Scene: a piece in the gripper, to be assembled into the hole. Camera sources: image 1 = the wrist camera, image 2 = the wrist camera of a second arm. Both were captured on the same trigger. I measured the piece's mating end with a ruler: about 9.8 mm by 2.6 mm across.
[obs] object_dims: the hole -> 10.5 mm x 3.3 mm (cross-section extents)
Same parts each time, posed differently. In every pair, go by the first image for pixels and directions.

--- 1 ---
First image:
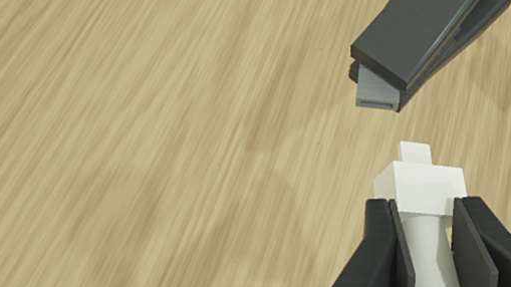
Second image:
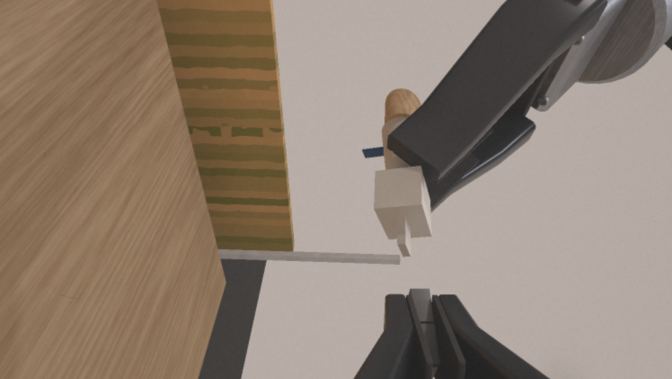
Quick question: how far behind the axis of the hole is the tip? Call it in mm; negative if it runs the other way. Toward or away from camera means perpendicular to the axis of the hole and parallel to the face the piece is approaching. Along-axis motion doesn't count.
5.7
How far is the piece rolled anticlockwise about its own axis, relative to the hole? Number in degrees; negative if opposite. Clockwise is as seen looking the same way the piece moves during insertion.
-18
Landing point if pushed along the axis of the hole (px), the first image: (414, 115)
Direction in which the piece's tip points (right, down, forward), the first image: [-0.03, -0.84, 0.55]

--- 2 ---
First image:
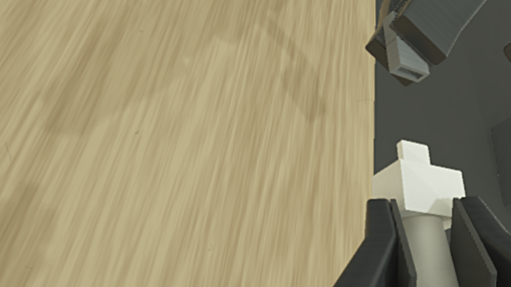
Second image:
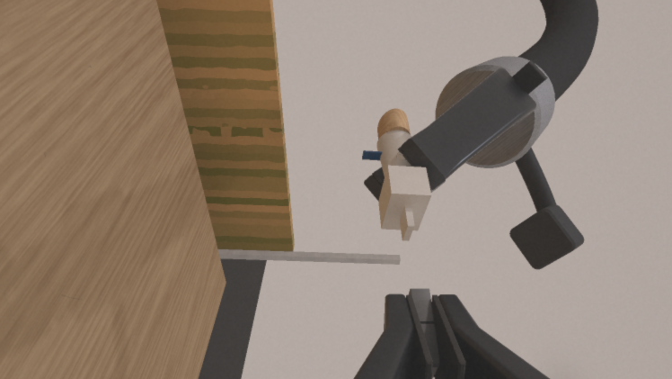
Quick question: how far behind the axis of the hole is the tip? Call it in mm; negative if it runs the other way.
-3.9
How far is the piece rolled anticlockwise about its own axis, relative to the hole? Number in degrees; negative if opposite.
5
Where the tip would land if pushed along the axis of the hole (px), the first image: (400, 68)
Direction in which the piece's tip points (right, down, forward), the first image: [-0.03, -0.84, 0.55]

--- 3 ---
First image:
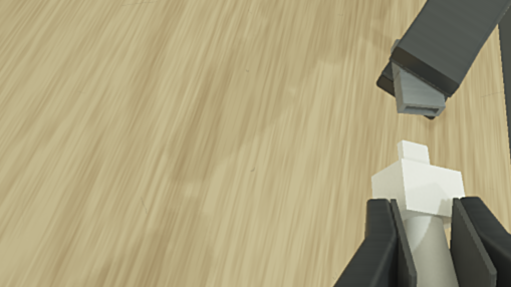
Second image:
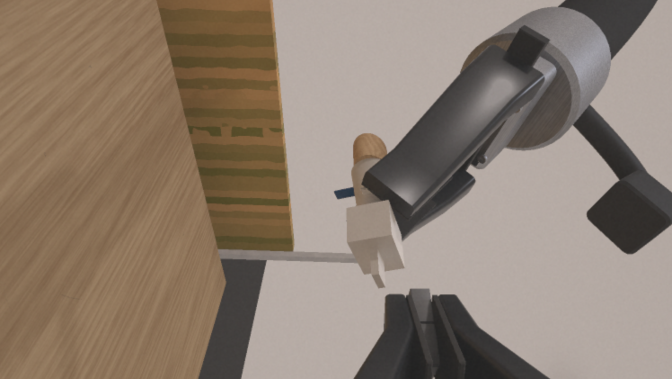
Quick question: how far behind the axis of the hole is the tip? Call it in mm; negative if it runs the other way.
11.5
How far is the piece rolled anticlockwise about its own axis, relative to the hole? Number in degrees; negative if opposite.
-18
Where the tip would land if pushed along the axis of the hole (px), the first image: (410, 128)
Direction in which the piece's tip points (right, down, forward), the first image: [-0.03, -0.84, 0.55]

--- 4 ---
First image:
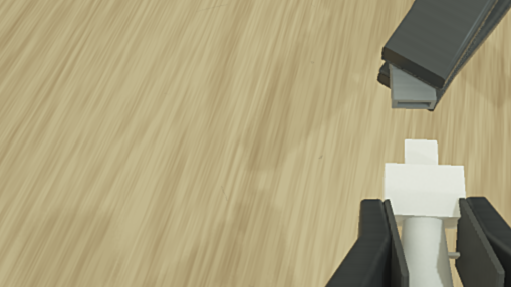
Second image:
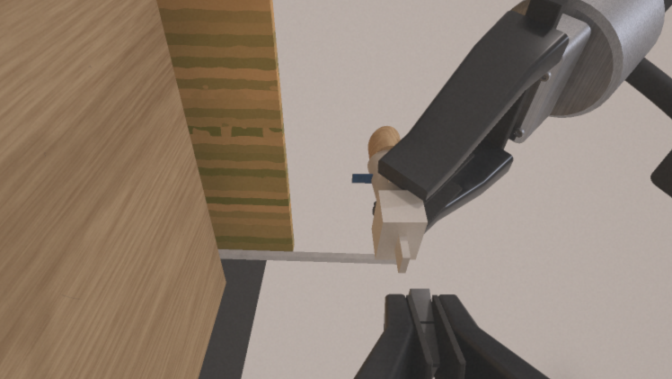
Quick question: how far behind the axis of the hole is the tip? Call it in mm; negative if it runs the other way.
3.5
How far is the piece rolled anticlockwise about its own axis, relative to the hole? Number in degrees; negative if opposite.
3
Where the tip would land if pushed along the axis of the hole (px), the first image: (417, 109)
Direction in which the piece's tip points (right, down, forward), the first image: [0.05, -0.88, 0.48]
